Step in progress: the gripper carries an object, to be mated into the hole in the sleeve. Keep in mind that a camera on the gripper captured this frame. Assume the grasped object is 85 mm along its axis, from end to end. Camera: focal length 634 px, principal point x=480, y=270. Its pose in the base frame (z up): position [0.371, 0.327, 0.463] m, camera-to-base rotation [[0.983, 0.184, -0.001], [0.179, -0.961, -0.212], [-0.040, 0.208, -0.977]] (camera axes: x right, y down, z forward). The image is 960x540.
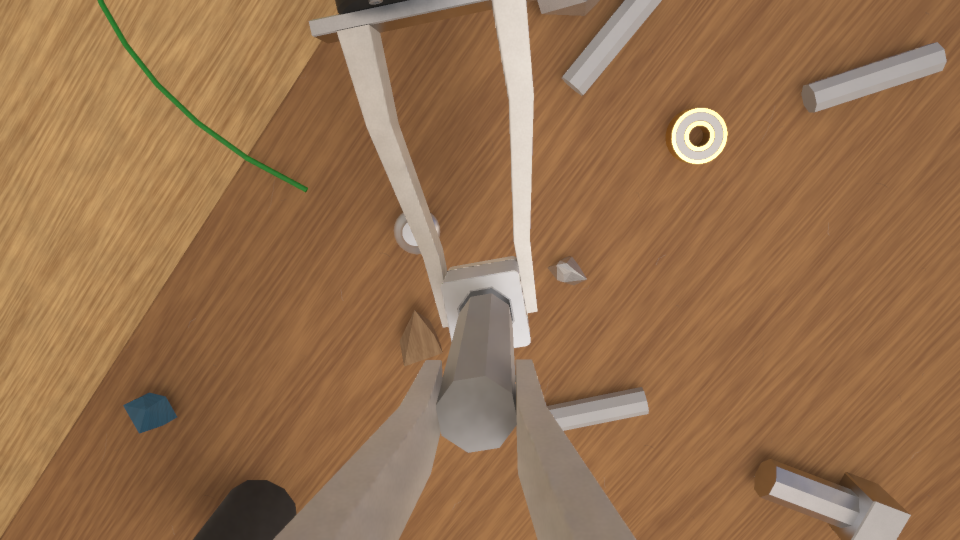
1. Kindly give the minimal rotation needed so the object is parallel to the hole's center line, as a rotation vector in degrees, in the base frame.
[0, 0, 0]

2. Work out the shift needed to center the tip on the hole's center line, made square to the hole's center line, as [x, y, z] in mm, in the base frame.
[-0.2, -0.1, 0.0]

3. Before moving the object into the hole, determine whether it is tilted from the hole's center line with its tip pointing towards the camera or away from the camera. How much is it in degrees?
0.0°

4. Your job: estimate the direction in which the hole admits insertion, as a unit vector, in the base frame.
[0.00, -0.01, -1.00]
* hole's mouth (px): x=485, y=314
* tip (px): x=485, y=319
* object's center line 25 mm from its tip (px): x=483, y=339
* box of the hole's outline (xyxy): [459, 288, 512, 340]
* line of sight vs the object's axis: 16.0°
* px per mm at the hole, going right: 2.6
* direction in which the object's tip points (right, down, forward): [0.04, -0.20, 0.98]
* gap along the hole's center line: 6.5 mm
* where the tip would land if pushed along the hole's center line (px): x=486, y=314
